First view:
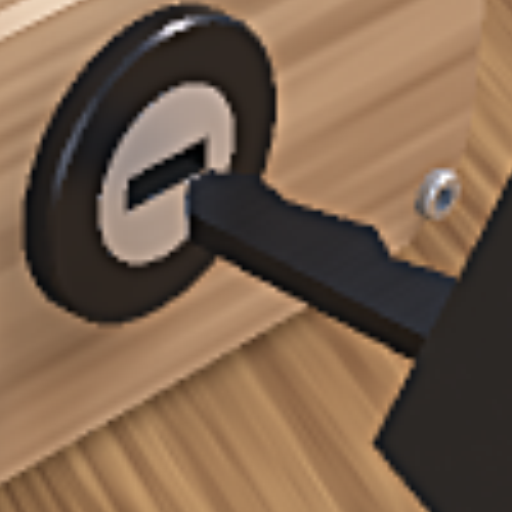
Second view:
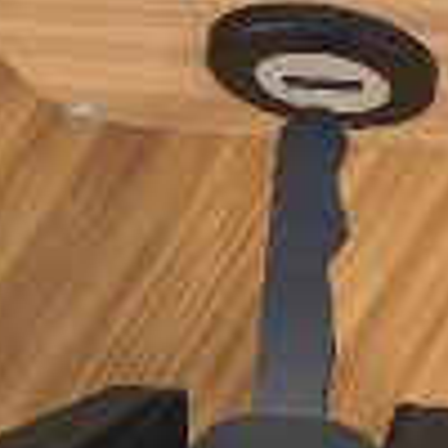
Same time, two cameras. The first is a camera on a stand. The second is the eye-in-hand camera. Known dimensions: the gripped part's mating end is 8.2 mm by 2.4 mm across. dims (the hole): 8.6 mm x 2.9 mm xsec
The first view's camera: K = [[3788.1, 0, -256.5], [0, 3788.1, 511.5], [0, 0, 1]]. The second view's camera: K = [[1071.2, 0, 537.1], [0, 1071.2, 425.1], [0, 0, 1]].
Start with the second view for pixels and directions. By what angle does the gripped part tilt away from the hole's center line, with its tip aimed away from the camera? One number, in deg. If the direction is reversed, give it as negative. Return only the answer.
0
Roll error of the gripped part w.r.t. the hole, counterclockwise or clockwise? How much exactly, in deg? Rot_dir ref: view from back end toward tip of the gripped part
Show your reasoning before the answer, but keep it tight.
Across its tip, its midline runs from [309, 109] to [332, 111]
Matched to the hole, that would run from [309, 109] to [332, 111]
So it's rolled about 0°
Answer: 0 degrees
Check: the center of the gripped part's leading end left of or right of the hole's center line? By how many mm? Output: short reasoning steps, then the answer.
Tip at [321, 110], hole at [323, 84]
Gap along the axis ≈ 3.0 mm
Pushed straight in, it lands at [323, 84]
Its miss has a component of 0.0 px left
Scale that way ≈ 9.54 px/mm
Offset = 0.0 / 9.54 = 0.0 mm
Answer: 0.0 mm
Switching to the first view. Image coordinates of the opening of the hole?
[166, 174]
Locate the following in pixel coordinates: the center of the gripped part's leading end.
[196, 189]
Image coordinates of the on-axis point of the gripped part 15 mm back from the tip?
[354, 272]
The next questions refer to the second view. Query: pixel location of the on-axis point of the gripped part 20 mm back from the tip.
[304, 291]
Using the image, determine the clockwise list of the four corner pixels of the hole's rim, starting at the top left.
[280, 75], [362, 81], [365, 93], [285, 87]
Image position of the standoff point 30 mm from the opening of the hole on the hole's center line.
[298, 357]
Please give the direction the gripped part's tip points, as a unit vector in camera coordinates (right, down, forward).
[0.06, -0.99, 0.13]
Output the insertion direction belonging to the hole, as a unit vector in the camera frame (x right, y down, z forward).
[0.06, -0.99, 0.13]
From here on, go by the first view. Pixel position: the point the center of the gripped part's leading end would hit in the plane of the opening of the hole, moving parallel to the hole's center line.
[166, 174]
